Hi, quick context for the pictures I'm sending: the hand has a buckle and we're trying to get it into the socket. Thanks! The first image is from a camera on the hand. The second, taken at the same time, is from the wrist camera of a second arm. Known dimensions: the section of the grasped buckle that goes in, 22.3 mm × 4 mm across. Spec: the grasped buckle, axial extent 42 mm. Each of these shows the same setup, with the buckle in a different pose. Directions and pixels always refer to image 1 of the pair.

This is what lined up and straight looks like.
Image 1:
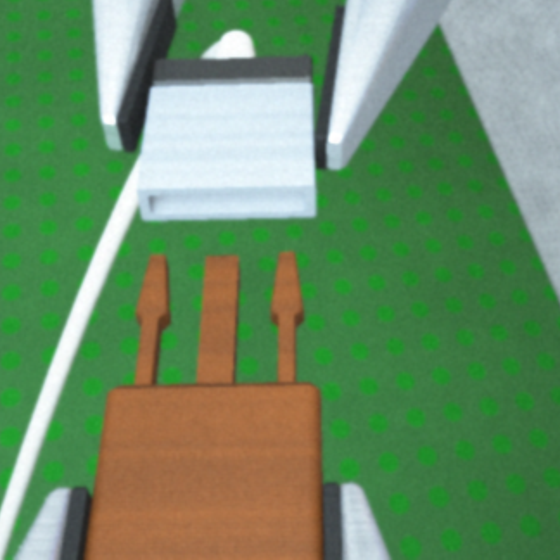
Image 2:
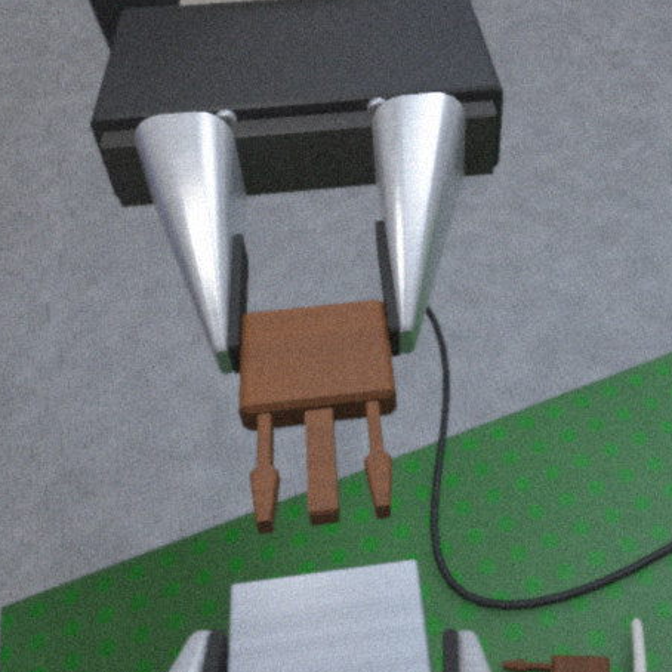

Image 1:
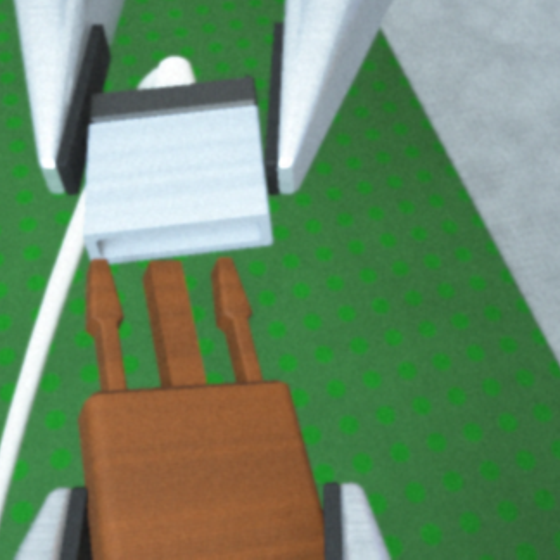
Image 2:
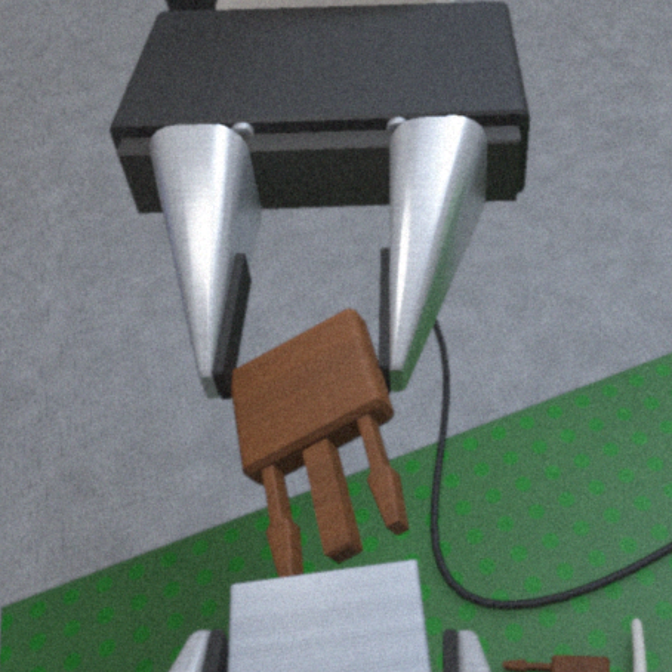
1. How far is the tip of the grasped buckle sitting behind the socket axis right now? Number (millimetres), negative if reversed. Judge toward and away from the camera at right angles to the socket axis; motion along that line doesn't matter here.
0

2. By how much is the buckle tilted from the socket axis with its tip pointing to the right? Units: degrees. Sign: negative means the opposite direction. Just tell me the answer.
-9

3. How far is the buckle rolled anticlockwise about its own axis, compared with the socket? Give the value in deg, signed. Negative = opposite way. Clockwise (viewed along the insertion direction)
-24
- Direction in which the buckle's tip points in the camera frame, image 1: [-0.26, -0.69, 0.68]

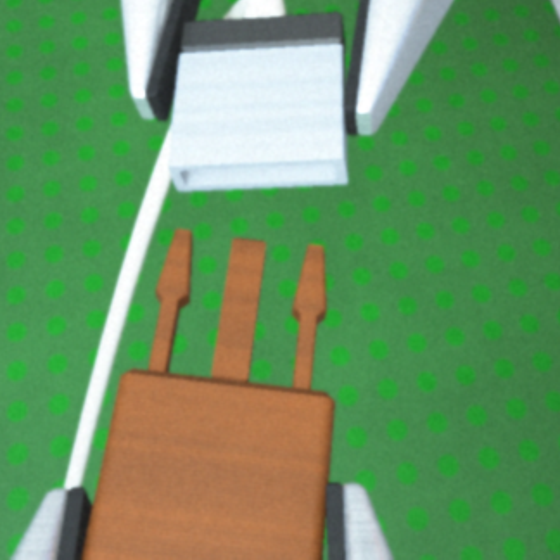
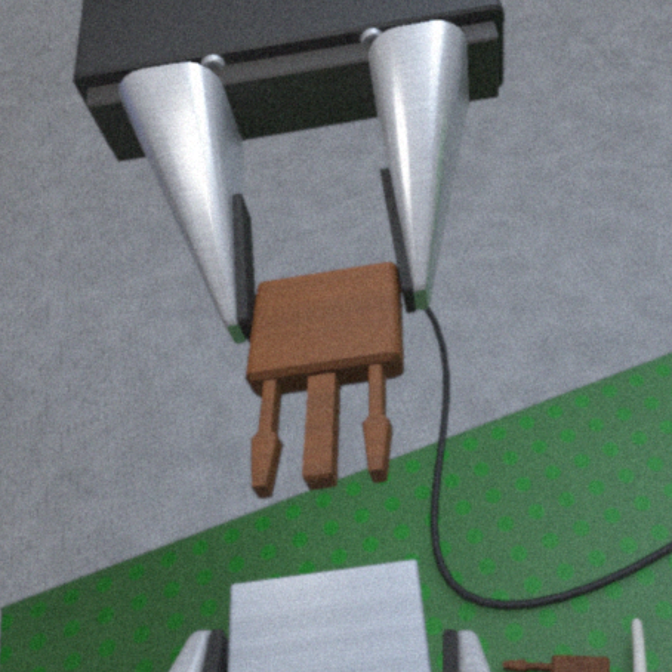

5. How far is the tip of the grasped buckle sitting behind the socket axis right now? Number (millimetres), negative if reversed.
-5

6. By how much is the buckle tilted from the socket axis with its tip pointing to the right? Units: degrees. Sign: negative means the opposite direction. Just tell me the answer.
5

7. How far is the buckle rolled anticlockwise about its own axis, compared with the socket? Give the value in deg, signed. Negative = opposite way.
-10
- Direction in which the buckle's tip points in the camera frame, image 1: [0.10, -0.80, 0.59]

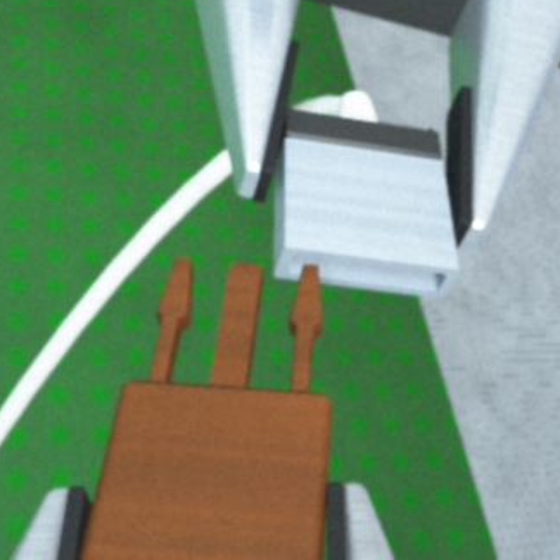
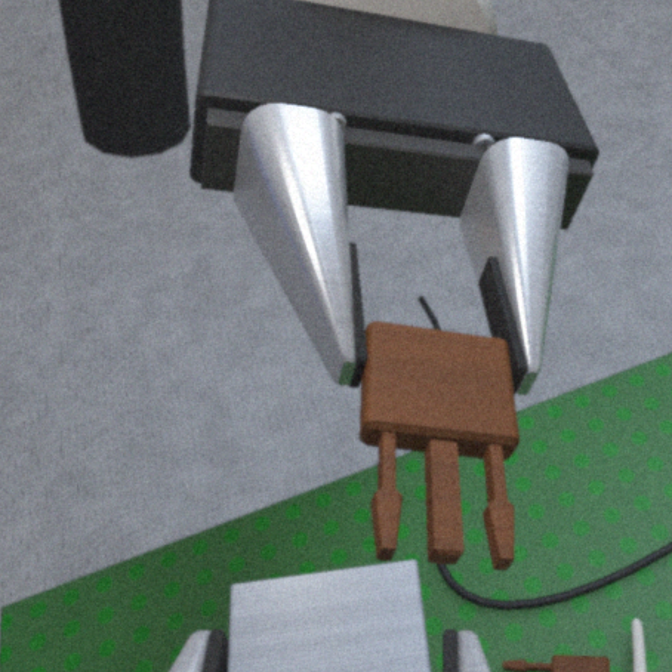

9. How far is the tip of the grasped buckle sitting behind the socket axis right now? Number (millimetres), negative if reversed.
-4

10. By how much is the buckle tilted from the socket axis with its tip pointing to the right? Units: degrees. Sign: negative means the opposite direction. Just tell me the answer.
5

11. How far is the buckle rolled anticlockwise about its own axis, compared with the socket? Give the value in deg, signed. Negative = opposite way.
15
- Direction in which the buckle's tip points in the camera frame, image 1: [0.09, -0.66, 0.74]

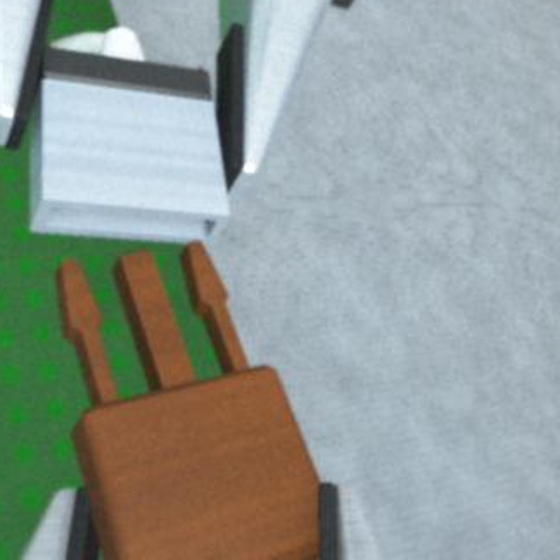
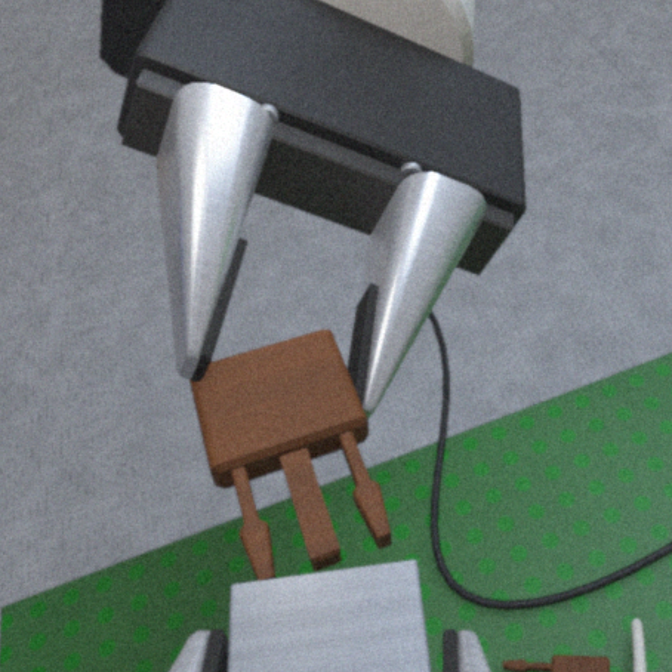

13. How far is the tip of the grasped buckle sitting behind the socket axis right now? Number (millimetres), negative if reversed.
2

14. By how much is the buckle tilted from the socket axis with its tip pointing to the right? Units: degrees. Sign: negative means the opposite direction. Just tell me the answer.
-13

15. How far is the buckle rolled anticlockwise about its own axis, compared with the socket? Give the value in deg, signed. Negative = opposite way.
0
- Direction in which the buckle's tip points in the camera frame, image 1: [-0.38, -0.75, 0.54]
